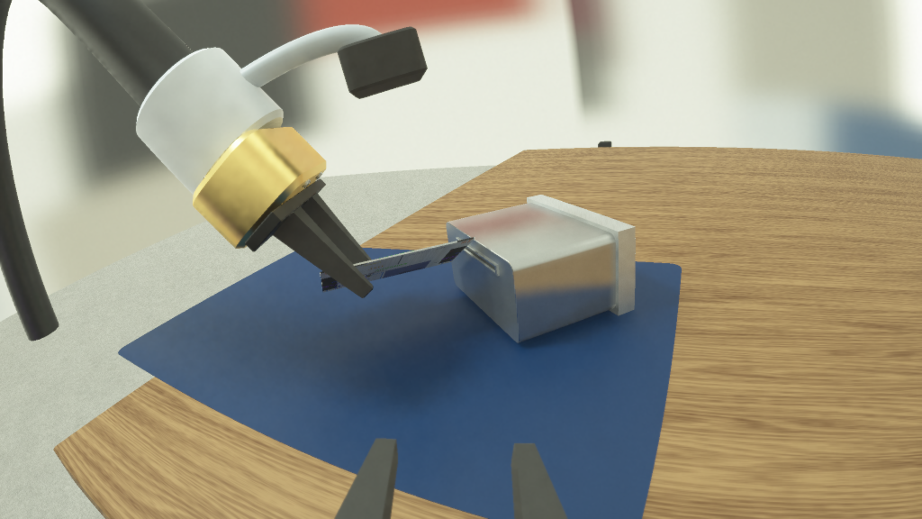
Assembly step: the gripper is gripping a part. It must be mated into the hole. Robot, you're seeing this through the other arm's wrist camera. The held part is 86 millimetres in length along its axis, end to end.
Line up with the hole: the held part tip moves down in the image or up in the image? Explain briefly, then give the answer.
Tip at (462, 250), hole at (474, 255)
Gap along the axis ≈ 2.2 mm
Pushed straight in, it lands at (465, 249)
Its miss has a component of 7.5 px up in the image
Scale that way ≈ 1.69 px/mm
Offset = 7.5 / 1.69 = 4.4 mm
Answer: down
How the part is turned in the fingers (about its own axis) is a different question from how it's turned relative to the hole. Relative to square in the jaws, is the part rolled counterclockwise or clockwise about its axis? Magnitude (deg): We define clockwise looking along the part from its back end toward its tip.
counterclockwise, 29°
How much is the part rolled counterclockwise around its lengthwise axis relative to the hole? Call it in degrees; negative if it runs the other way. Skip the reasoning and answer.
32
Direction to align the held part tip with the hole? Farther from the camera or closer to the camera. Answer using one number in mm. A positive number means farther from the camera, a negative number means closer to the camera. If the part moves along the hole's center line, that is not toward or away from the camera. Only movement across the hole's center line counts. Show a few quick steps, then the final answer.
Tip at (462, 250), hole at (474, 255)
Gap along the axis ≈ 2.2 mm
Pushed straight in, it lands at (465, 249)
Its miss has a component of 7.0 px farther from the camera
Scale that way ≈ 0.54 px/mm
Offset = 7.0 / 0.54 = 13.0 mm
Answer: -13.0
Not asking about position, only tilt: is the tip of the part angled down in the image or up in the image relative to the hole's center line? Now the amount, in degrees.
down, 1°
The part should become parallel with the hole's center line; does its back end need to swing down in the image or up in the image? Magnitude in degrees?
down, 1°
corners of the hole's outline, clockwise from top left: (457, 241), (493, 267), (494, 271), (457, 244)
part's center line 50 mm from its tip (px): (382, 269)
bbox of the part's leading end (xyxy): [451, 237, 474, 261]
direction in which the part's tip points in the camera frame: [0.92, -0.22, 0.31]
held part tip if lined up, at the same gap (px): (470, 256)
